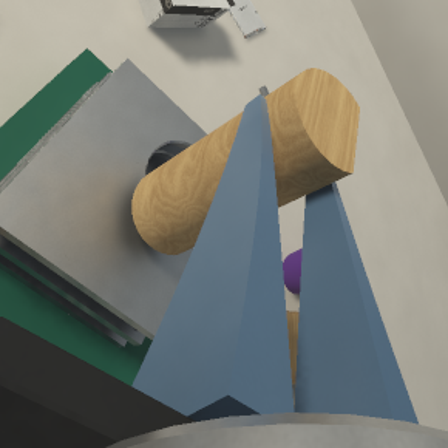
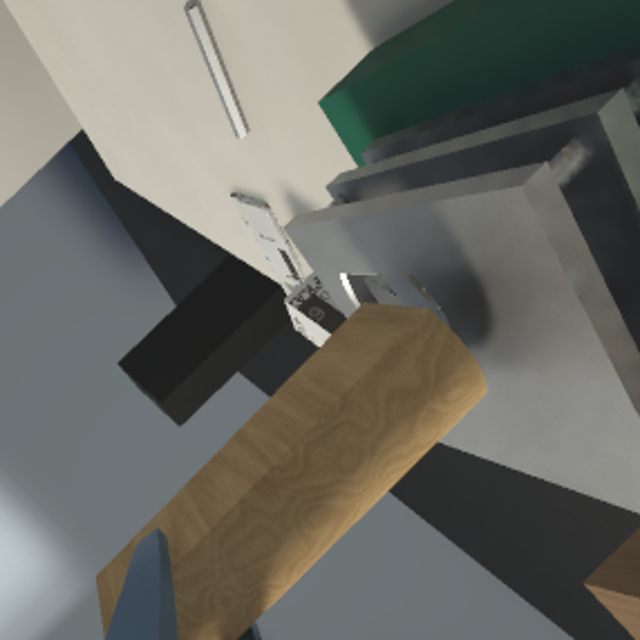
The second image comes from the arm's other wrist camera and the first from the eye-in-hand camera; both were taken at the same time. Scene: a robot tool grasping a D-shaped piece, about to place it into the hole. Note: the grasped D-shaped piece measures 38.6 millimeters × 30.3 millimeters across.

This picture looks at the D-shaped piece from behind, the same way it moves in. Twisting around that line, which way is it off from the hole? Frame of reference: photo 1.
Counterclockwise.

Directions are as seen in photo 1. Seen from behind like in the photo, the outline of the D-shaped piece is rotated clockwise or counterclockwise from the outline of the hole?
counterclockwise

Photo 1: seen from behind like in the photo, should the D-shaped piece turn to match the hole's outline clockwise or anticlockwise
clockwise

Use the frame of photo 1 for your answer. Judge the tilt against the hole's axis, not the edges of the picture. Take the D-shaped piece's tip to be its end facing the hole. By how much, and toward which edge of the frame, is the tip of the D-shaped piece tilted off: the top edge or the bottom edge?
5° toward the bottom edge

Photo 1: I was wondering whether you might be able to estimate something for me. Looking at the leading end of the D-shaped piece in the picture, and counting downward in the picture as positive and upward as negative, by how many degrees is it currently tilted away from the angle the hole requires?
+5°

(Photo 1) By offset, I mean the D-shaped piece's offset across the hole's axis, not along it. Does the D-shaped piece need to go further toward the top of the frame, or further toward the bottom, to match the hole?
Further toward the top

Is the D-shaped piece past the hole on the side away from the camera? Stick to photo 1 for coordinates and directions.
No

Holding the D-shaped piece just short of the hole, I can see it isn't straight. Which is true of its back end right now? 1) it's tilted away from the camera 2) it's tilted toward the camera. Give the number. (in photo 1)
1

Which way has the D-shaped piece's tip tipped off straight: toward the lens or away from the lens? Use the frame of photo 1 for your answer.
Toward the lens, by 2°.

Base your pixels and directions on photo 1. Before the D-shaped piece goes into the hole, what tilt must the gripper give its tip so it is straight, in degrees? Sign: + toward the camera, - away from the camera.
-2°
